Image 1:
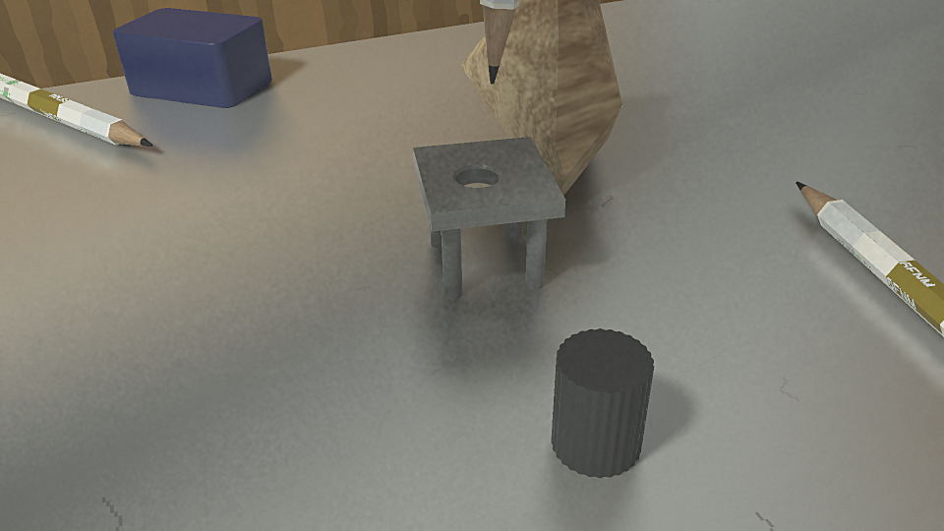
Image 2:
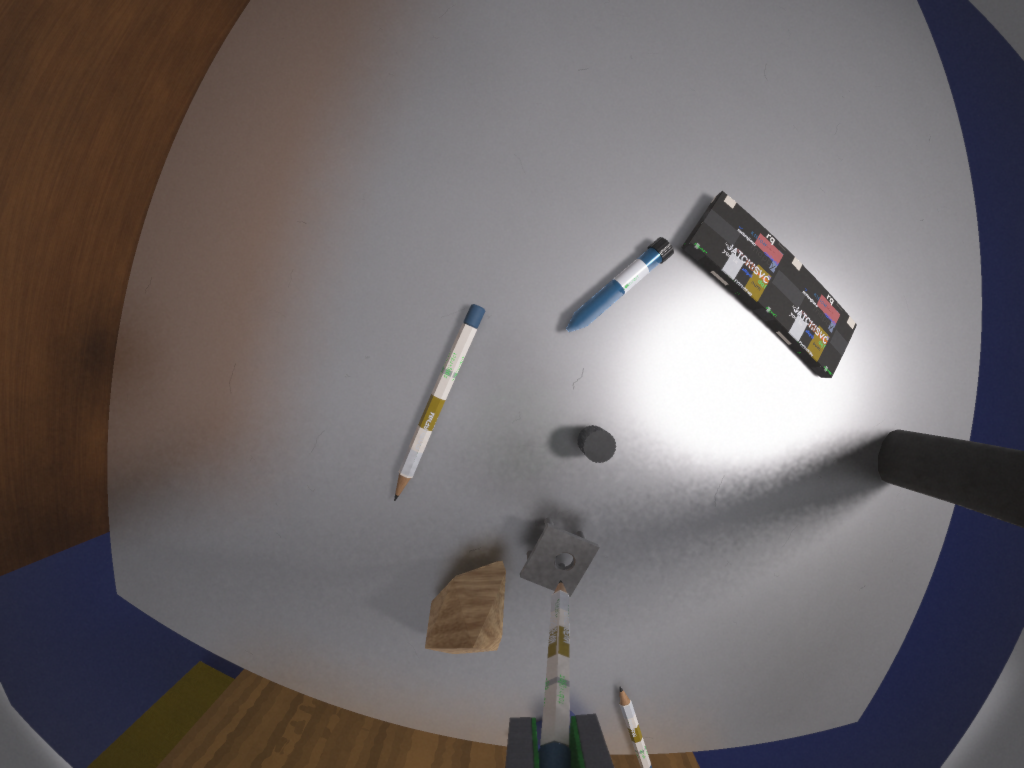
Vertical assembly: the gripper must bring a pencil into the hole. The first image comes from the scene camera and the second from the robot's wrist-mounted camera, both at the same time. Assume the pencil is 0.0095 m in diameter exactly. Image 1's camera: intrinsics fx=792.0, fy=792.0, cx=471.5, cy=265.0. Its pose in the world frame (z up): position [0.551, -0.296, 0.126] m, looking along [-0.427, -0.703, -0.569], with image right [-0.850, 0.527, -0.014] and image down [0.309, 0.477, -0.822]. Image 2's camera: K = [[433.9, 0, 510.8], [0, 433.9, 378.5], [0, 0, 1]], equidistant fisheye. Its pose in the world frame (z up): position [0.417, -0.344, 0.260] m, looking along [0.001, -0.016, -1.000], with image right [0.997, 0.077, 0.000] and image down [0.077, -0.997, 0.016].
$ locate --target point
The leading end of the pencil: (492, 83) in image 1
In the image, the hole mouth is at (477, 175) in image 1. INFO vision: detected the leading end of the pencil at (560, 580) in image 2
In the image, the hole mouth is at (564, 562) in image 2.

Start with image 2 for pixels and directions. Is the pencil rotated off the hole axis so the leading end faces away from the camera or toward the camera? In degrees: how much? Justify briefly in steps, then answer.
If it were straight, the pencil would be seen about 28° from end-on
It's seen about 27° from end-on
Its rear end leans 28 - 27 = 1° toward the camera, so its leading end points away from the camera
Answer: Away, 1°
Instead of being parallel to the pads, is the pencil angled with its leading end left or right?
Right
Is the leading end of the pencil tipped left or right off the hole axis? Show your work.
Leading end at (560, 580)
50 mm back along its center line: (559, 632)
If it were straight, that would be at (572, 632)
The difference has a component of 13.1 px left
At about 2.39 px/mm, that's 13.1 / 2.39 = 5.5 mm
Its rear end leans asin(5.5 / 50) = 6° that way, so its leading end points right
Answer: Right
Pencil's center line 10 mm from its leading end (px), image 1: (496, 42)
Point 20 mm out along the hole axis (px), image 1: (476, 103)
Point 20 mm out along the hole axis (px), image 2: (568, 577)
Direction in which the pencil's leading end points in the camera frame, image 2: [0.11, -0.01, 0.99]
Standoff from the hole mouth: 23.8 mm
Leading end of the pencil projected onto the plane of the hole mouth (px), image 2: (556, 562)
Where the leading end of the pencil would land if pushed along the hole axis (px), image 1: (492, 170)
